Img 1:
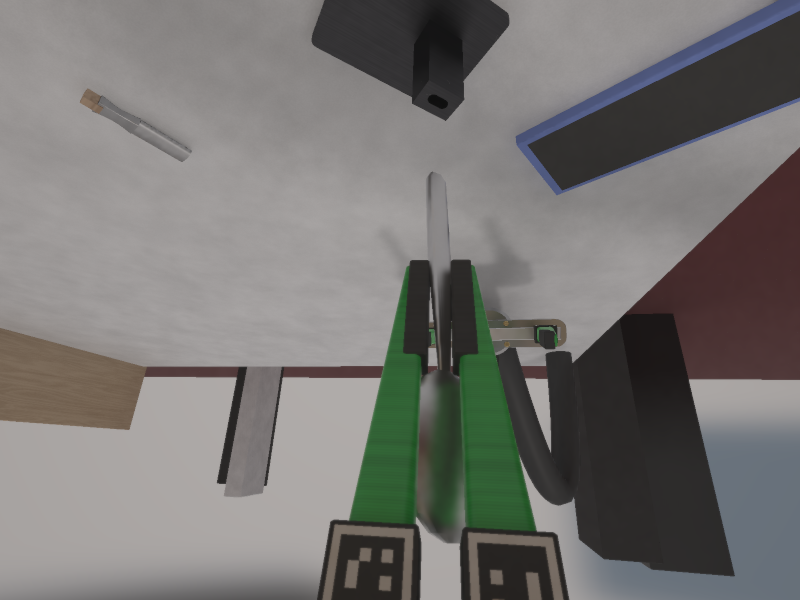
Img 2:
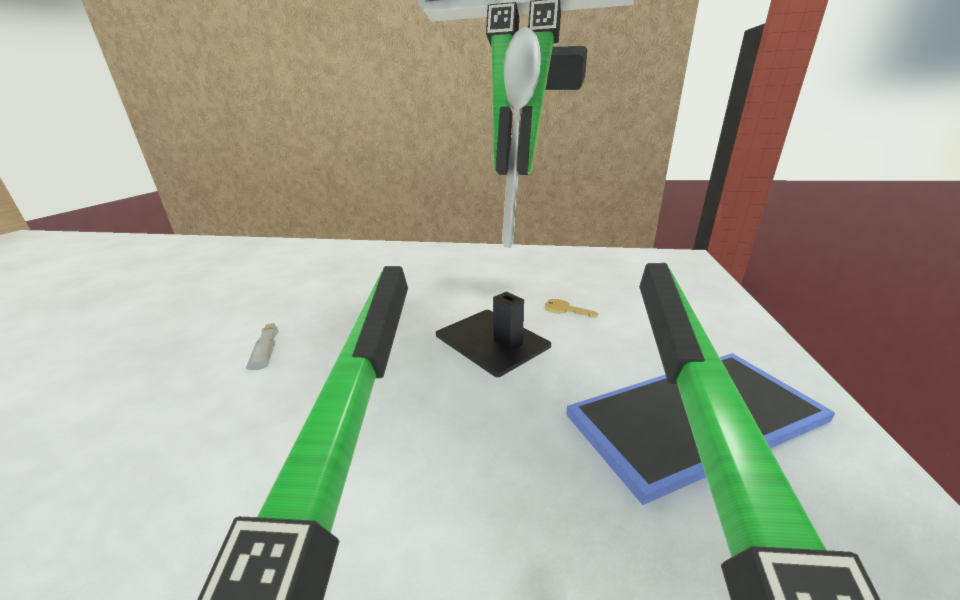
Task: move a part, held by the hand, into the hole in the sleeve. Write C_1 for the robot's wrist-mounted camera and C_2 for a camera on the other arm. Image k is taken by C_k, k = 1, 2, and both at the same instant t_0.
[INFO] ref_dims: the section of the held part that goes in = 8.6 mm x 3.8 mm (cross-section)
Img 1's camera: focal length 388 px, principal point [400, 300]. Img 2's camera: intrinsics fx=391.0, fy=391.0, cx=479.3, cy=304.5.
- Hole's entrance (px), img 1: [437, 101]
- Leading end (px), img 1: [435, 175]
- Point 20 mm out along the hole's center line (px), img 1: [437, 137]
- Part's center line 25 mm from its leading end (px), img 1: [437, 221]
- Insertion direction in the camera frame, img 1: [0.04, -0.93, 0.37]
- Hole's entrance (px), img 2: [508, 298]
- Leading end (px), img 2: [507, 247]
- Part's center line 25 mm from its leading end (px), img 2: [510, 208]
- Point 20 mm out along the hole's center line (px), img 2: [508, 271]
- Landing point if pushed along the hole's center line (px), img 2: [506, 298]
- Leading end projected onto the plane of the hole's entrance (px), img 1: [435, 104]

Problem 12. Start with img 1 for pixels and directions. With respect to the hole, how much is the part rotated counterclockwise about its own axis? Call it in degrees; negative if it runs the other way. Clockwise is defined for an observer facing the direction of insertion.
+6

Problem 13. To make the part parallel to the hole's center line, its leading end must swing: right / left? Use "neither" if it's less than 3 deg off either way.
neither

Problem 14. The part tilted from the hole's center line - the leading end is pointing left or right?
Left

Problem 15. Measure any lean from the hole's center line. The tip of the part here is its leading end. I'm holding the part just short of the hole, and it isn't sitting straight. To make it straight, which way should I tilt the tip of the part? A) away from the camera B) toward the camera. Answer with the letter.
B

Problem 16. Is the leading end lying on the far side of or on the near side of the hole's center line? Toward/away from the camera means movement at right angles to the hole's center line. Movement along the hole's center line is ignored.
Far side

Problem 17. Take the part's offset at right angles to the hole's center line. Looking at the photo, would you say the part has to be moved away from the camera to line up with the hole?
No

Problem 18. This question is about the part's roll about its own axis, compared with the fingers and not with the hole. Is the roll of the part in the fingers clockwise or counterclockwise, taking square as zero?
Clockwise

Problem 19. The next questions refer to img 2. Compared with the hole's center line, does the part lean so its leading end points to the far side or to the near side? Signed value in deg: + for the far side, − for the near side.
-10

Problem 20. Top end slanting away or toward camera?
away
